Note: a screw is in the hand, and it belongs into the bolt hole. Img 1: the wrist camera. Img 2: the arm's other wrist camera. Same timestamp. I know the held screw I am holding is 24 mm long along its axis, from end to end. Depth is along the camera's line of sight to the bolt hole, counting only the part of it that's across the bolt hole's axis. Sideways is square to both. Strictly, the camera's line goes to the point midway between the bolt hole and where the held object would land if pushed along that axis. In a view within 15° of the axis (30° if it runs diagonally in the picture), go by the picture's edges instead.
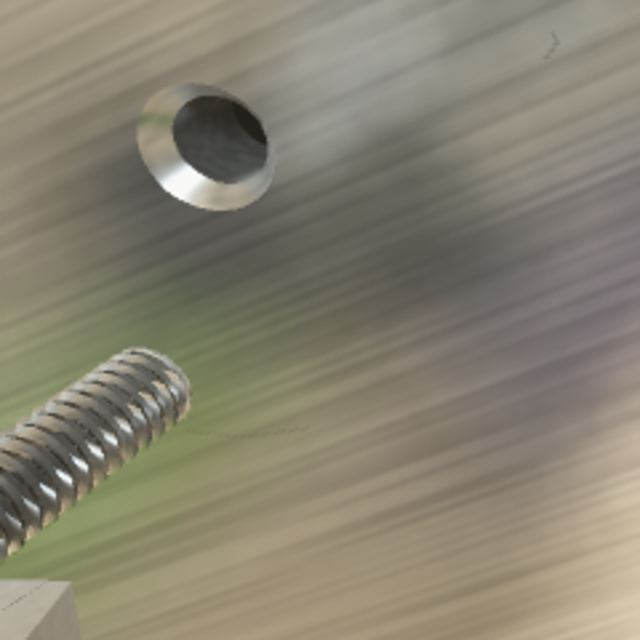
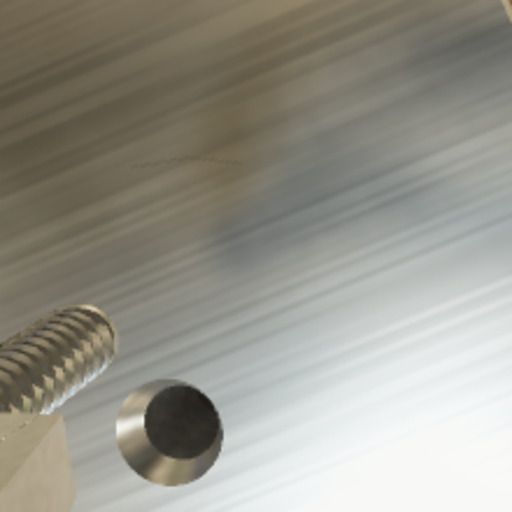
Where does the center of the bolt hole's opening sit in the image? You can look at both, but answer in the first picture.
(206, 148)
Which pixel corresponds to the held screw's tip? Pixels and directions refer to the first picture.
(154, 384)
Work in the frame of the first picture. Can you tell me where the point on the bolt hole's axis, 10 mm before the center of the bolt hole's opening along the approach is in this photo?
(87, 214)
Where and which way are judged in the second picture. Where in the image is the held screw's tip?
(80, 339)
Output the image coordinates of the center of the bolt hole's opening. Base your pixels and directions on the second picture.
(169, 432)
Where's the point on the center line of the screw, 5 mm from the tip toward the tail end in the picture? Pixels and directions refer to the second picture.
(27, 376)
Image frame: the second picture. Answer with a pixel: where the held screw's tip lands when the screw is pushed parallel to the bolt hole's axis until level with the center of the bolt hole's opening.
(167, 288)
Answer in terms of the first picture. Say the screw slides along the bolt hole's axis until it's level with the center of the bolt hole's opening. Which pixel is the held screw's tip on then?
(243, 308)
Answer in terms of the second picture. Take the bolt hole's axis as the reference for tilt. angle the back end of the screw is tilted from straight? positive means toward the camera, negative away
+6°
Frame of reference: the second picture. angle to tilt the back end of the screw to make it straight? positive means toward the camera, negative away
-6°
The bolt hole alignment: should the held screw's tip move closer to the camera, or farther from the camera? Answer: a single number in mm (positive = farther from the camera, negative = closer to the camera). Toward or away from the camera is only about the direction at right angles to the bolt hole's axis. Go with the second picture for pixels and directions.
7.6
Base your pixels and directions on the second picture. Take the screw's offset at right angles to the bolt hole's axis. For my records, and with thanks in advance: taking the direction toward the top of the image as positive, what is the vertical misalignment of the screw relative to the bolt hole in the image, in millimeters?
+10.4 mm
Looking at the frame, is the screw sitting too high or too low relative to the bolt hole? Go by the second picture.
Too high
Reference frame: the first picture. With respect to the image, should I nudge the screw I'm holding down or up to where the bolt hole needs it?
up
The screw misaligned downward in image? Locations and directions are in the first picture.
Yes
